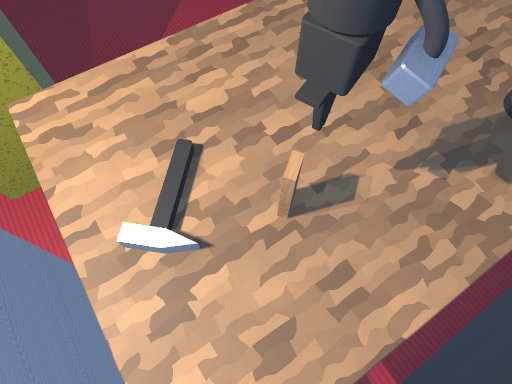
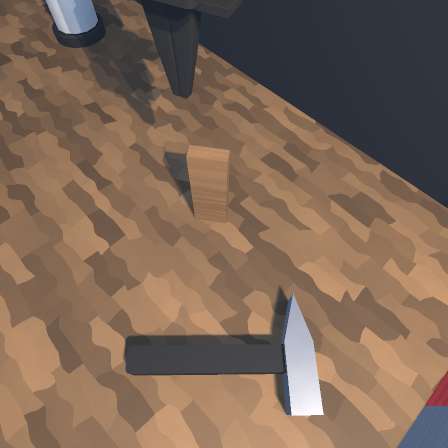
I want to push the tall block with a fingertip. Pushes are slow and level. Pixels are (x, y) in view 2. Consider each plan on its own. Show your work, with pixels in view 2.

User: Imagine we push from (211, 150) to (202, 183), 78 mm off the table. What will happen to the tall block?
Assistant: Center of mass: (210, 189)
The push is 78 mm up, and the edge of the base is 8 mm past the center of mass.
Tipping takes table friction over about 0.1, and most tables have more.
Answer: It starts to tip over.

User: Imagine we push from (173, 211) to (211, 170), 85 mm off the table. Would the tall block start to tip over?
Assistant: Center of mass: (210, 189)
The push is 85 mm up, and the edge of the base is 9 mm past the center of mass.
Tipping takes table friction over about 0.1, and most tables have more.
Answer: Yes
